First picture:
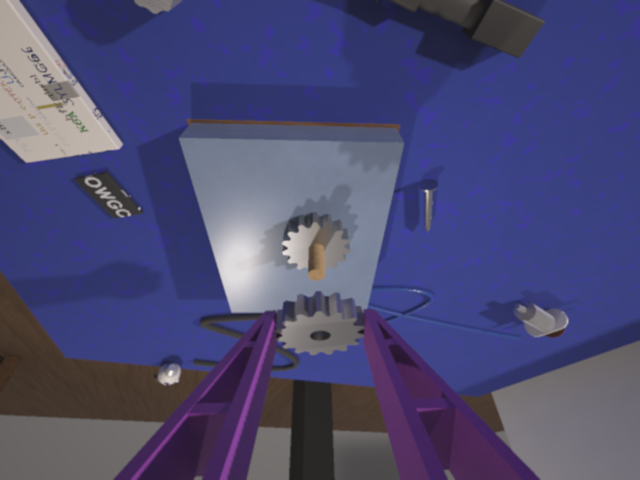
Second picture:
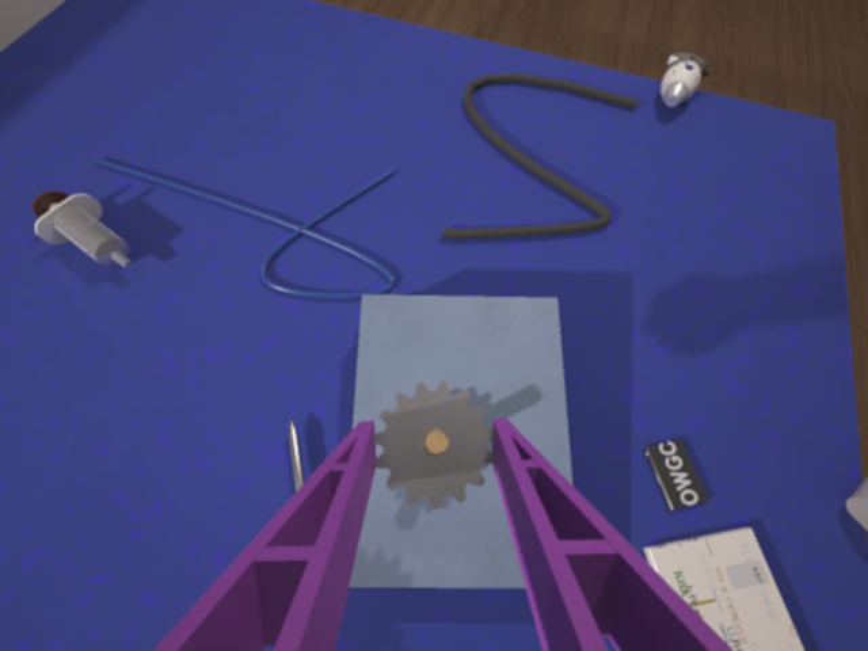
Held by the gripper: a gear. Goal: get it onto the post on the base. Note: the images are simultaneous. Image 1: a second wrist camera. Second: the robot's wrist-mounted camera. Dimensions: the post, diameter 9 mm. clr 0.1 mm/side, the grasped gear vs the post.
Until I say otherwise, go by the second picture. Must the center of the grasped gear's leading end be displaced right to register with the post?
Yes

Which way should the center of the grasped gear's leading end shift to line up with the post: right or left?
Right

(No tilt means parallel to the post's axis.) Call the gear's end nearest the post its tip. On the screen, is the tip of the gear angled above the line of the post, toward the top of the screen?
No

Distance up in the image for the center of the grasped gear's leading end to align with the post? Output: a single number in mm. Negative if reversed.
+1.7
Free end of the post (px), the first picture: (316, 275)
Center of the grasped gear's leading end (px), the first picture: (319, 316)
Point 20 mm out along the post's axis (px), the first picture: (316, 306)
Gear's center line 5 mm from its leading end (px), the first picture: (319, 326)
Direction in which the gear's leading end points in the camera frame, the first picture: [-0.04, -0.72, 0.69]
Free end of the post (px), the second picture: (437, 441)
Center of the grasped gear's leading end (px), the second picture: (434, 444)
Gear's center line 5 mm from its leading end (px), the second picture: (434, 443)
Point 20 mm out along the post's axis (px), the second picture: (437, 439)
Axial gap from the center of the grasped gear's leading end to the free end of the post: 26.6 mm
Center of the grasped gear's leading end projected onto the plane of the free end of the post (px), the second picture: (434, 446)
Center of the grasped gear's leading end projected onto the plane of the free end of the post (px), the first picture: (318, 272)

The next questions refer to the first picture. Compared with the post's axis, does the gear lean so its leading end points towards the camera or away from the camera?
Towards

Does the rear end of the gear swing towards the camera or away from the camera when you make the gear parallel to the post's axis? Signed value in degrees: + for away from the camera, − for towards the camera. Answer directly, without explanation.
-4
